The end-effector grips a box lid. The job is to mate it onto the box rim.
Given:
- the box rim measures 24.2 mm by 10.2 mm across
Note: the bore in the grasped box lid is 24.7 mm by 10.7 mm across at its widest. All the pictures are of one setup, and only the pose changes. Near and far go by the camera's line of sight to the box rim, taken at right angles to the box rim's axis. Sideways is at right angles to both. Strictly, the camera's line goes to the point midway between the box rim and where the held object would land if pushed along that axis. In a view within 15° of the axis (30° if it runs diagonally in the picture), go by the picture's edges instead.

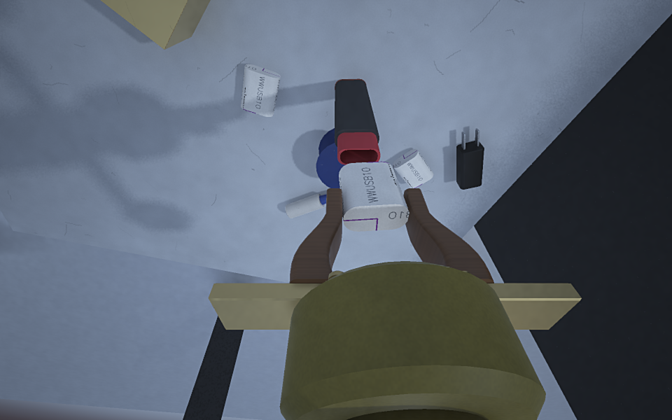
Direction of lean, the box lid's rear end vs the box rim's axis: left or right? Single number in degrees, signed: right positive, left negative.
3
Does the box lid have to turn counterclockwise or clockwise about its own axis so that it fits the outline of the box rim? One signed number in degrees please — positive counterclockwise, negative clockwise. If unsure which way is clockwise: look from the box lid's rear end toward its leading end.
-1
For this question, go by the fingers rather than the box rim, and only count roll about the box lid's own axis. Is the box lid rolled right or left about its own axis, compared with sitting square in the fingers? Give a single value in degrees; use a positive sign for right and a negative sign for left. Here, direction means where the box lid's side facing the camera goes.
-2
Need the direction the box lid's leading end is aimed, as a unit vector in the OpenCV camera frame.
[-0.05, -0.66, 0.75]
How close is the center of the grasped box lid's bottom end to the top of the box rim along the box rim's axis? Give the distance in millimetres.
13 mm

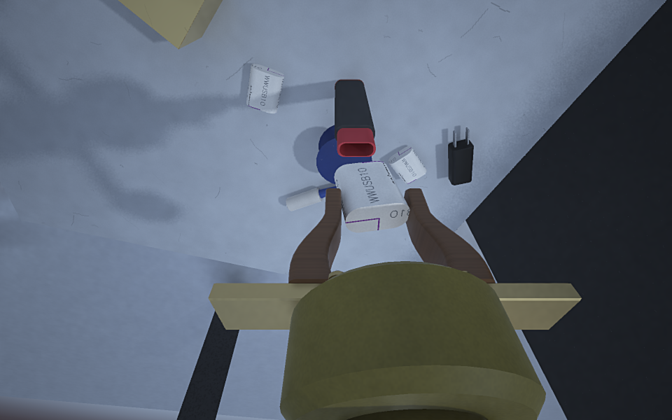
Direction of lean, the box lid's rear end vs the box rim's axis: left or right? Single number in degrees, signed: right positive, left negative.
8
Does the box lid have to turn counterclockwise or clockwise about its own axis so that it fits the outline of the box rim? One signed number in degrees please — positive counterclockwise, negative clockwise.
-2
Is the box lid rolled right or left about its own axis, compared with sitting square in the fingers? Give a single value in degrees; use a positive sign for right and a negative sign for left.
-2
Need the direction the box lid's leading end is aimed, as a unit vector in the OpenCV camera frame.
[-0.14, -0.65, 0.75]
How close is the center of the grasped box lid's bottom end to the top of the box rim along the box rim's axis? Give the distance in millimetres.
31 mm

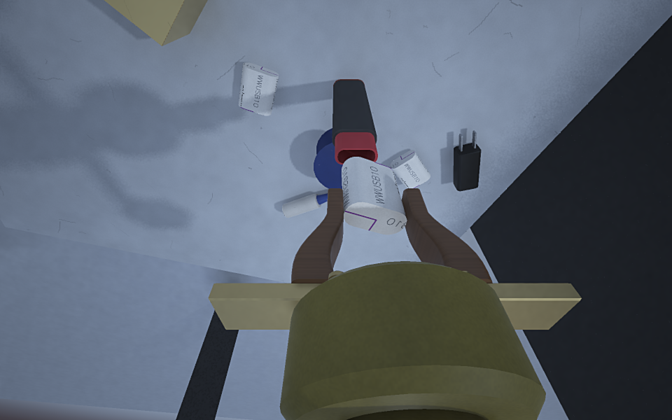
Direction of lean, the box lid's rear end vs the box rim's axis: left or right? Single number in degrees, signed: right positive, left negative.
0
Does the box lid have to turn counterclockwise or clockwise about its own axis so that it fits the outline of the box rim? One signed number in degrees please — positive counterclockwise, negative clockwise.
22
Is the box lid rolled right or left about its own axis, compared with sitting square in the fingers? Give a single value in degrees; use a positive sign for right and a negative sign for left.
22
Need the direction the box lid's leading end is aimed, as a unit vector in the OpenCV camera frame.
[-0.01, -0.69, 0.73]
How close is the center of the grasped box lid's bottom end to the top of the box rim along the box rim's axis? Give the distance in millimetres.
13 mm

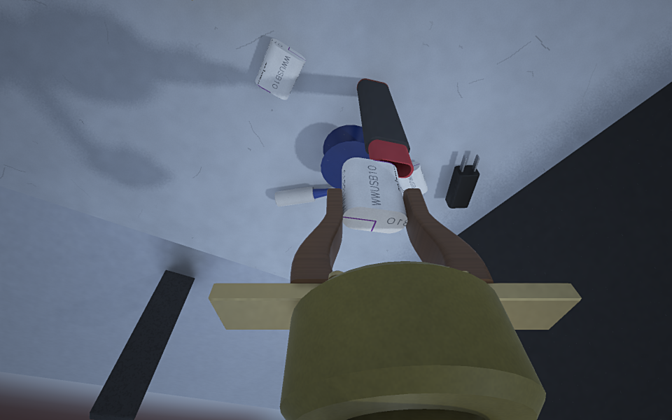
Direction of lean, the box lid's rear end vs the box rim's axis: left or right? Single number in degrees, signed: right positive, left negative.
-1
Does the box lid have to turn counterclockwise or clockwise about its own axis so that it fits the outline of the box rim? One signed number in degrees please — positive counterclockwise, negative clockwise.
-2
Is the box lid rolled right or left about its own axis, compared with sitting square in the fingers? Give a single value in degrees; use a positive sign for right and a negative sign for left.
10
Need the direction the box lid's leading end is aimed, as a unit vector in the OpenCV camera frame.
[0.01, -0.73, 0.68]
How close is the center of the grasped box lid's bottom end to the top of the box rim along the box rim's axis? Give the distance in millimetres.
7 mm

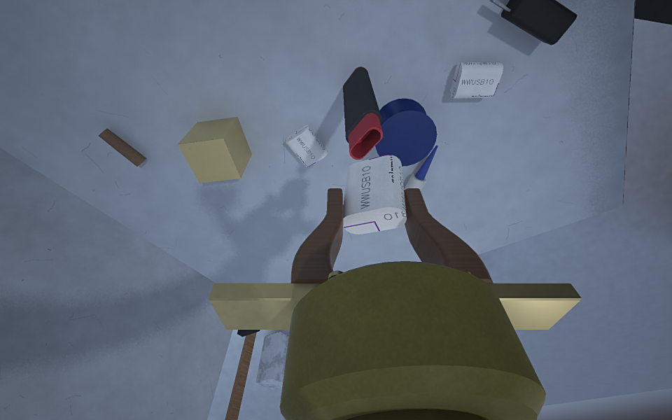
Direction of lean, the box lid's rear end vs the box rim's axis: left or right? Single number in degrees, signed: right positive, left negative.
-7
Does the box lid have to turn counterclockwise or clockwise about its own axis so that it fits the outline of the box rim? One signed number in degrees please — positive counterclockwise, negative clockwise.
29
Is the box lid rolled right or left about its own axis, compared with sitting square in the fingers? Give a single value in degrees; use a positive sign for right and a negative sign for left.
-24
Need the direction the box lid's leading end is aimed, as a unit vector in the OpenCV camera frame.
[0.09, -0.76, 0.64]
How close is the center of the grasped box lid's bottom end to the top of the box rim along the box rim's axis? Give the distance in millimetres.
25 mm

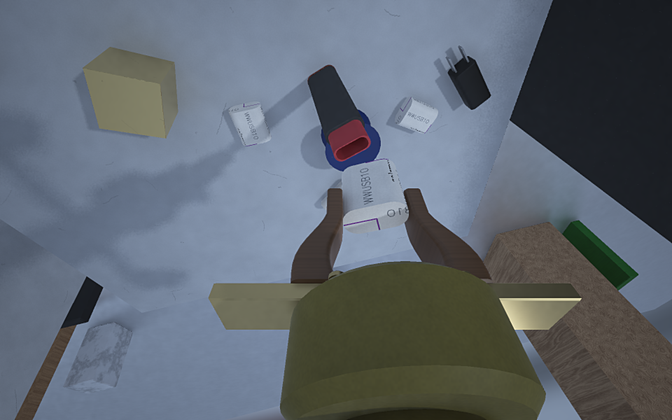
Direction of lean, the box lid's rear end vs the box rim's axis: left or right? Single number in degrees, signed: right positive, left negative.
-9
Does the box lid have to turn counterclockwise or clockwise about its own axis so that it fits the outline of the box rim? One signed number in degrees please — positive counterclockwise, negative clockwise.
11
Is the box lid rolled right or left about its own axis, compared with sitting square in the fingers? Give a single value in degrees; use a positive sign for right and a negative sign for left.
-16
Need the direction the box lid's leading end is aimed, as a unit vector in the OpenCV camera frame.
[0.00, -0.66, 0.75]
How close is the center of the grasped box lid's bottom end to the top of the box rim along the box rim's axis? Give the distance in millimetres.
29 mm

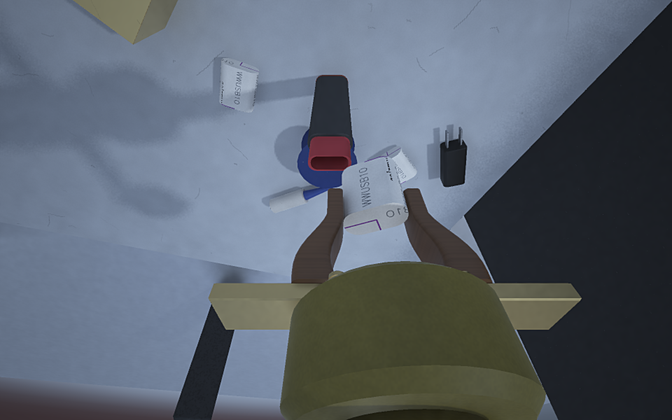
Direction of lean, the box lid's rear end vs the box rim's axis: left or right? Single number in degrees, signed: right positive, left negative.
0
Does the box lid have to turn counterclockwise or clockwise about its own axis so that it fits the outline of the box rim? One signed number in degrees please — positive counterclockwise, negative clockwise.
-22
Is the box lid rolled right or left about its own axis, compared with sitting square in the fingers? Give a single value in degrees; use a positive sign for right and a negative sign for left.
-22
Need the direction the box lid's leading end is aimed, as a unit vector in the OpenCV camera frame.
[0.00, -0.70, 0.72]
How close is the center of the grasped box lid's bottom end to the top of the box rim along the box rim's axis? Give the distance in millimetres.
9 mm

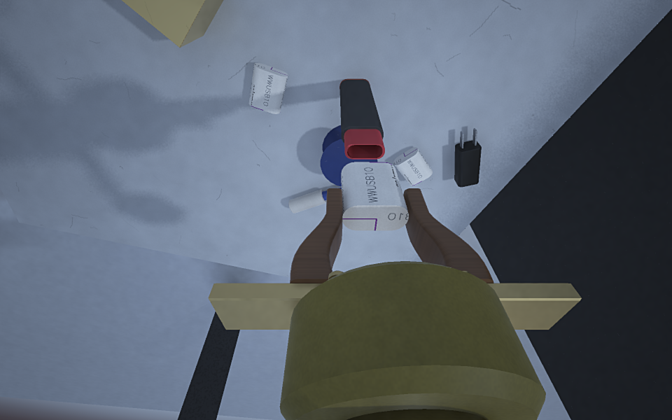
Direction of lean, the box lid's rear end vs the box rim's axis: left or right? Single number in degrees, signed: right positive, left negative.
0
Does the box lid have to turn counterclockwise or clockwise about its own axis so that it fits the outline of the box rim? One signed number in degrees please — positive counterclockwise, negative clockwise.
0
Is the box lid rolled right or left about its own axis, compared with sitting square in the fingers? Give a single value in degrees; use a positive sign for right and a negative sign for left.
0
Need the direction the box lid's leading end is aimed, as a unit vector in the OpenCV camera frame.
[0.00, -0.66, 0.75]
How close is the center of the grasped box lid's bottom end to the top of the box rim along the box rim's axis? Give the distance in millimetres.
24 mm
